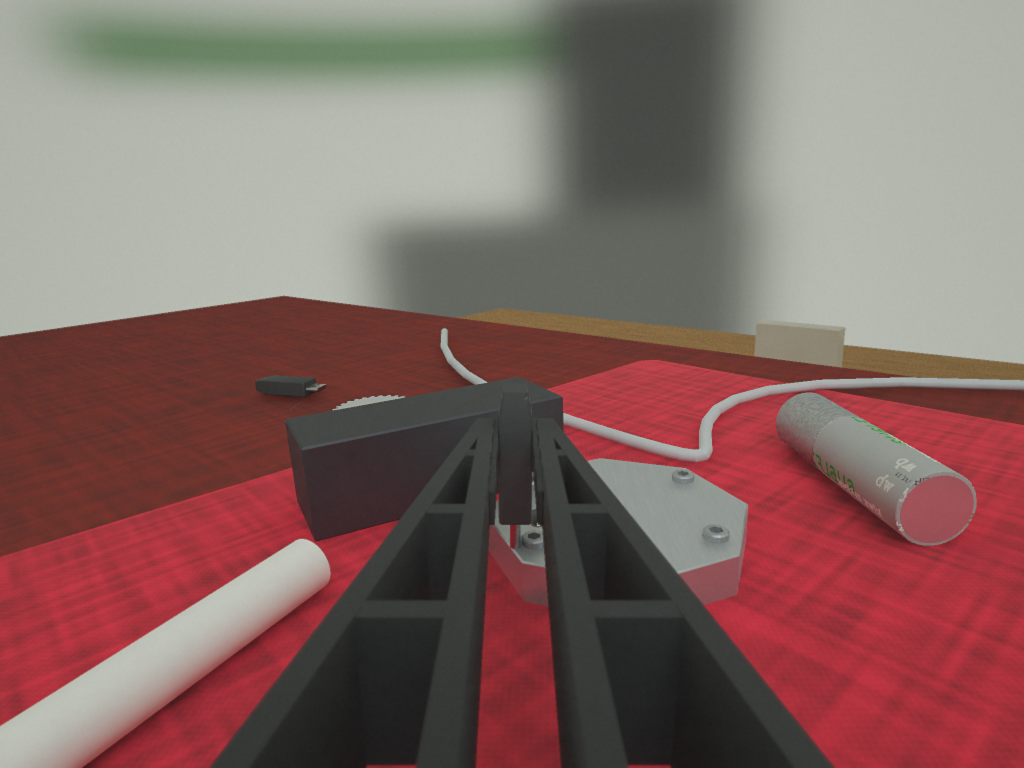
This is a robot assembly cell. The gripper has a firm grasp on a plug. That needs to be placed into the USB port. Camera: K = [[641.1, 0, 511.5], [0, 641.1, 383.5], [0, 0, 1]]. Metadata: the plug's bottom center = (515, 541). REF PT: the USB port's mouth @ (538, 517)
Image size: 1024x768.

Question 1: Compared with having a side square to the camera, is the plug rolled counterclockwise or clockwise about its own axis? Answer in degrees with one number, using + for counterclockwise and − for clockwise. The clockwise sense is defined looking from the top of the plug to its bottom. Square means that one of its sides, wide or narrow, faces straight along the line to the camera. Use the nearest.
0
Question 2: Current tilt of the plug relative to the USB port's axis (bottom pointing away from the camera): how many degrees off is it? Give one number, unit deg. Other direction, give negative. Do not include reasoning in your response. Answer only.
0
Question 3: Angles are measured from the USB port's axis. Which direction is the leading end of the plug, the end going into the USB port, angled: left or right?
left
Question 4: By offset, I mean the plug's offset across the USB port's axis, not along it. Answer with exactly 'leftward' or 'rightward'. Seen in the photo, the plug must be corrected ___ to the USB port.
rightward
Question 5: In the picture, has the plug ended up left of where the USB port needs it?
Yes
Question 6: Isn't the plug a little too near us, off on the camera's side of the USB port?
Yes
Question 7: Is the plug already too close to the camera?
Yes
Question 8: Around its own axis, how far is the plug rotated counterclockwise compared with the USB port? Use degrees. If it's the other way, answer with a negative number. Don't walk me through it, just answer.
1
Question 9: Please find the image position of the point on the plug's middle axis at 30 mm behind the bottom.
(515, 425)
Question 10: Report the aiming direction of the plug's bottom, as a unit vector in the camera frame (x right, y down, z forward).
[0.00, 0.96, 0.27]
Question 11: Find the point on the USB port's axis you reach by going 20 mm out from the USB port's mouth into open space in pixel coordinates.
(535, 446)
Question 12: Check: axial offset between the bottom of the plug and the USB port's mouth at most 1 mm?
Yes
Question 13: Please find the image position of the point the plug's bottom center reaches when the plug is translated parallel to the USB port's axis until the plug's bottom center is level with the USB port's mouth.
(515, 541)
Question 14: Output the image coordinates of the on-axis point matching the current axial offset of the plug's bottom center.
(538, 517)
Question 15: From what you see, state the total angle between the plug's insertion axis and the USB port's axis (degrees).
3°
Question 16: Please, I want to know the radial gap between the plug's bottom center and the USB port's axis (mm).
13.4 mm
